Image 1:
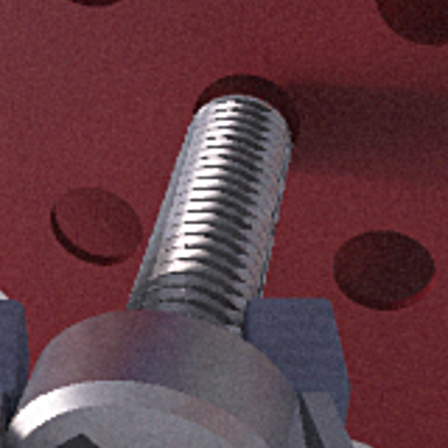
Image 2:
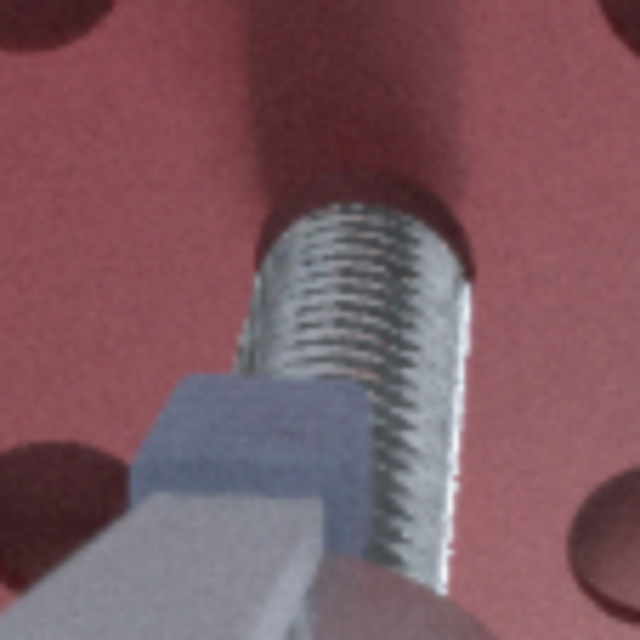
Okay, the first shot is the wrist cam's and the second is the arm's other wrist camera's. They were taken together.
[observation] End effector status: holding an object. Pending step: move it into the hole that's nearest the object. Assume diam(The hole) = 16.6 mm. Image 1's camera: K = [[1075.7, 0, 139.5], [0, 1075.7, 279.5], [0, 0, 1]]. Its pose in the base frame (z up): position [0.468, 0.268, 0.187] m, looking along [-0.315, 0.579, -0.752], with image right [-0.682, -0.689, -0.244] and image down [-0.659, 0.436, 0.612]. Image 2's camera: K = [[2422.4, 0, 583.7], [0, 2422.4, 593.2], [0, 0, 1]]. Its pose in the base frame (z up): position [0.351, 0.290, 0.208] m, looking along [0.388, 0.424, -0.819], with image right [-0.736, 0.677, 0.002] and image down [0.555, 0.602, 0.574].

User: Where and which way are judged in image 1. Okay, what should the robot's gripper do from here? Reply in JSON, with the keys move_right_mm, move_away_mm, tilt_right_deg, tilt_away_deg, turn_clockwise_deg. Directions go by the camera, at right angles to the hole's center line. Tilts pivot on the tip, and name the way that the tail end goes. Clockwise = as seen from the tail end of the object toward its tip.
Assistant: {"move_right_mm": 0.0, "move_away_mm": -0.3, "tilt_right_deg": -2, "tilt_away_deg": 1, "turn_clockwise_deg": 0}
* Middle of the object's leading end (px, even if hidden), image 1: [240, 137]
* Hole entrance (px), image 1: [245, 122]
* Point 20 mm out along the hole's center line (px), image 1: [221, 194]
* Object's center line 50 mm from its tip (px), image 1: [179, 360]
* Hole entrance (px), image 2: [364, 268]
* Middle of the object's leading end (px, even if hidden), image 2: [364, 295]
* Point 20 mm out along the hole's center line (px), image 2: [343, 403]
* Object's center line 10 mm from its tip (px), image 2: [353, 358]
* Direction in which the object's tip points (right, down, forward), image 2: [0.00, -0.55, 0.84]
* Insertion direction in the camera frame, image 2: [0.00, -0.57, 0.82]
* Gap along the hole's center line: 4.2 mm
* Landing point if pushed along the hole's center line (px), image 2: [368, 269]
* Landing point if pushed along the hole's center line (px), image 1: [245, 124]
